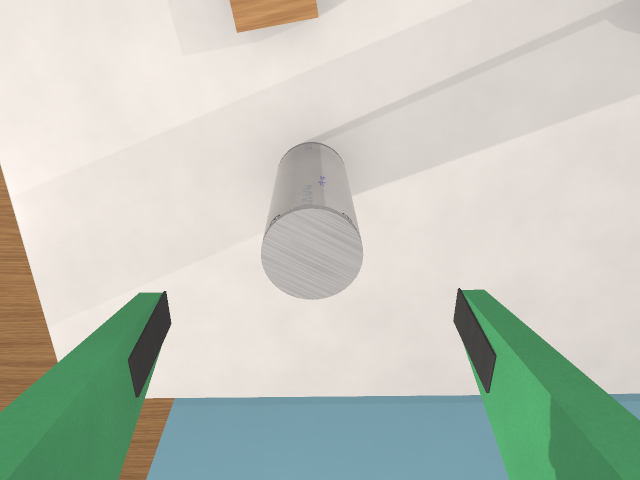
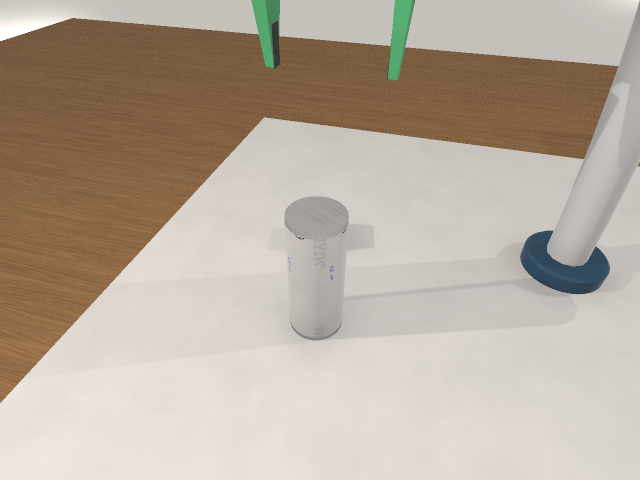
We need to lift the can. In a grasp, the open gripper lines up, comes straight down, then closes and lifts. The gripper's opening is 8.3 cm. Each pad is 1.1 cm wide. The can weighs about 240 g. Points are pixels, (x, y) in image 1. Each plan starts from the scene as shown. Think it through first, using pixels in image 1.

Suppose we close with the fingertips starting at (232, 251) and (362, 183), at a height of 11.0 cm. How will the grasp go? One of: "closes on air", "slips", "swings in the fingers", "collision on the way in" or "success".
Way in: clear.
The fingers overlap it by 2.4 cm from their tips.
Width at the pads: 5.0 cm
Once gripped, the pads press on it about 15° from head-on.
Weight: about 240 g
Center of mass: (311, 208), 1.4 cm horizontally from the middle of where it's gripped
The pads can hold that.
Answer: success

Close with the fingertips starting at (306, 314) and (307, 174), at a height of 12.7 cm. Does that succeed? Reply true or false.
Way in: clear.
The fingers overlap it by 0.7 cm from their tips.
Width at the pads: 5.2 cm
Once gripped, the pads press on it head-on.
Weight: about 240 g
Center of mass: (311, 208), 0.3 cm horizontally from the middle of where it's gripped
The pads can hold that.
Answer: true

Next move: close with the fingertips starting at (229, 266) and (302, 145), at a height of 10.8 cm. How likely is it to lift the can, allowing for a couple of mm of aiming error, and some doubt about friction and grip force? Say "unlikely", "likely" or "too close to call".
Way in: clear.
The fingers overlap it by 2.6 cm from their tips.
They meet a corner or a slope.
That's too steep for friction to hold.
Answer: unlikely

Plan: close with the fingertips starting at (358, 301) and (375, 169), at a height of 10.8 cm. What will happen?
Way in: clear.
The fingers overlap it by 2.6 cm from their tips.
They meet a corner or a slope.
That's too steep for friction to hold.
Answer: It slips out as the fingers close.

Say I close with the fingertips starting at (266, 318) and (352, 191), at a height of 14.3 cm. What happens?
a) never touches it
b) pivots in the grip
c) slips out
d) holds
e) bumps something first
Way in: clear.
Between the pads: nothing. They close 0.9 cm short of it.
Answer: a

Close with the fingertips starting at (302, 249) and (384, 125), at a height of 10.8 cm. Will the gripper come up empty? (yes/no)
Way in: a finger hits the can at (309, 276).
Answer: yes
